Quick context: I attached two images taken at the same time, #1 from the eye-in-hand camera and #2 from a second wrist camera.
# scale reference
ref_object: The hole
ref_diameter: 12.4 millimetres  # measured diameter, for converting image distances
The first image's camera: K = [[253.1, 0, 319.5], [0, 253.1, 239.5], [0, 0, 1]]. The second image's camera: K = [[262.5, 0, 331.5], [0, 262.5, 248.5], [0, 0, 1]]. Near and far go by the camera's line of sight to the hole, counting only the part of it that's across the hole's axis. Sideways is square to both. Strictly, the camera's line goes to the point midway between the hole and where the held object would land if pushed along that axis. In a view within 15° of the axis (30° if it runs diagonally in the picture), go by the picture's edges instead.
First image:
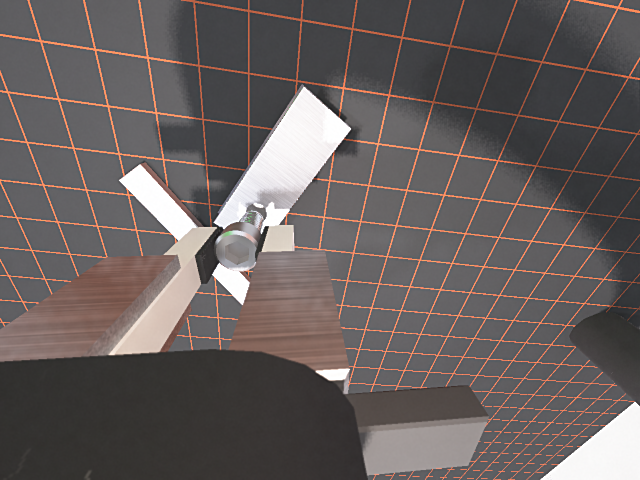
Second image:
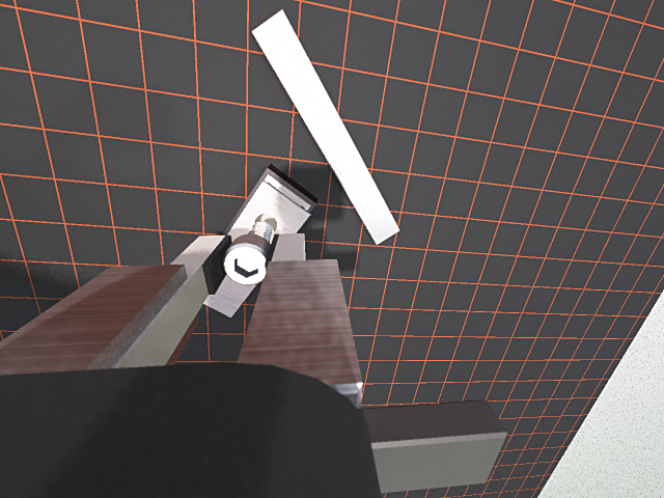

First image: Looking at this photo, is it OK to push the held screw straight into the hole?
Yes. It's lined up and straight, so push it straight in.
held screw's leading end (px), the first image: (253, 220)
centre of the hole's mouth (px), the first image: (256, 213)
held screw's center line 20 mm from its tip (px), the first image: (245, 234)
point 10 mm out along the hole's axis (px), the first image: (253, 219)
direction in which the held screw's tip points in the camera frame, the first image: [-0.08, -0.41, 0.91]
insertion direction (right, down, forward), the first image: [-0.08, -0.40, 0.91]
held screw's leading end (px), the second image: (262, 231)
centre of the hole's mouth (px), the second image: (266, 224)
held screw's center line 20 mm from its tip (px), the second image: (255, 246)
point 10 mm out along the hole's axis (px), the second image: (263, 230)
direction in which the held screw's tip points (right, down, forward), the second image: [-0.08, -0.41, 0.91]
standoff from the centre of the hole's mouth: 11.7 mm
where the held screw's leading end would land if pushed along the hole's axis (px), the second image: (266, 224)
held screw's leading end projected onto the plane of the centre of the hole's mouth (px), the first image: (256, 213)
